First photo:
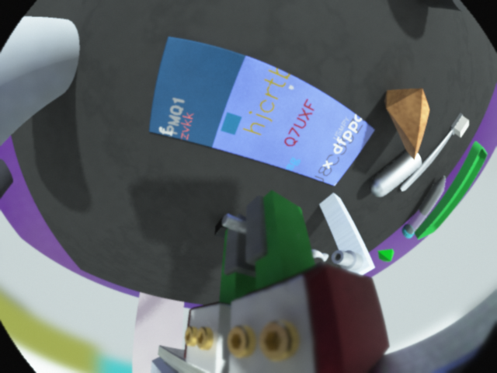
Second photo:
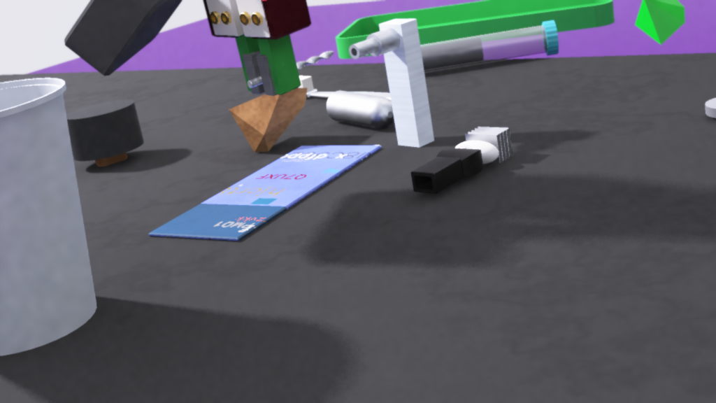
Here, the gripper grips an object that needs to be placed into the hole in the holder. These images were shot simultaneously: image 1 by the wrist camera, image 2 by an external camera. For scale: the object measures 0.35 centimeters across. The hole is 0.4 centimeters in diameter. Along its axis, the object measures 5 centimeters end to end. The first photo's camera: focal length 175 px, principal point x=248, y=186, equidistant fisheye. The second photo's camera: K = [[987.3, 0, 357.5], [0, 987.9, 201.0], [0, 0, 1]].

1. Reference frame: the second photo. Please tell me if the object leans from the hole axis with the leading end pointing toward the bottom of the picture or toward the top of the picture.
Up
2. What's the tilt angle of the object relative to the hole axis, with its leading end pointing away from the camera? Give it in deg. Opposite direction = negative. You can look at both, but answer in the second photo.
-1
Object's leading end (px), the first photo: x=326, y=257
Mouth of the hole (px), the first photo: x=337, y=256
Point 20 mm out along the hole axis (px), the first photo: x=317, y=250
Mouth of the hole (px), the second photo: x=354, y=51
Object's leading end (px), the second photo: x=331, y=53
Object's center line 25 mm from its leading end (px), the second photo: x=292, y=68
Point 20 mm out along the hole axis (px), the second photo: x=323, y=62
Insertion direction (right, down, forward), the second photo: [0.71, -0.33, 0.62]
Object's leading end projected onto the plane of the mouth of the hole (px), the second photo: x=353, y=46
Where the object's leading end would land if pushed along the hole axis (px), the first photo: x=339, y=261
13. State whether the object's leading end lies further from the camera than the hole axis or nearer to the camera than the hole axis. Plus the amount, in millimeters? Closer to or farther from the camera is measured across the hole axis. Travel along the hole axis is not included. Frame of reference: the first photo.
1.9 mm nearer
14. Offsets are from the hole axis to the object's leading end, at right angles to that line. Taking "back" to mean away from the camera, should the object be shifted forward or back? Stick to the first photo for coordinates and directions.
back
